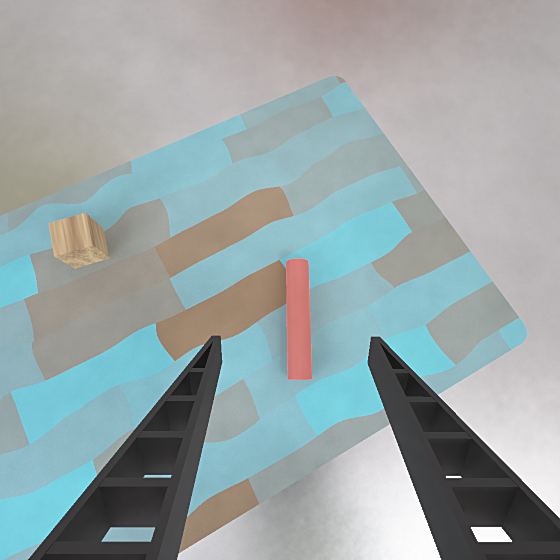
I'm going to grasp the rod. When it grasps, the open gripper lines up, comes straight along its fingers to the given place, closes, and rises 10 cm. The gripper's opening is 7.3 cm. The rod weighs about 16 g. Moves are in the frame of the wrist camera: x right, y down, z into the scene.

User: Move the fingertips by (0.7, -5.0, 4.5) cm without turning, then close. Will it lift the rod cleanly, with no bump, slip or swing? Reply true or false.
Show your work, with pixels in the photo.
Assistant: Open fingertips: (245, 254) and (362, 255)
Their height above the table: 4.7 cm
Way in: clear.
Between the pads: nothing. They close 3.9 cm to the side of it.
Answer: false

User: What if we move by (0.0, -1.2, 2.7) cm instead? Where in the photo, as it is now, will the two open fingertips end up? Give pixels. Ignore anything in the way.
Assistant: (229, 318) and (357, 319)

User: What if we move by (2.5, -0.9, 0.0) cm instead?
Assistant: (272, 330) and (420, 331)
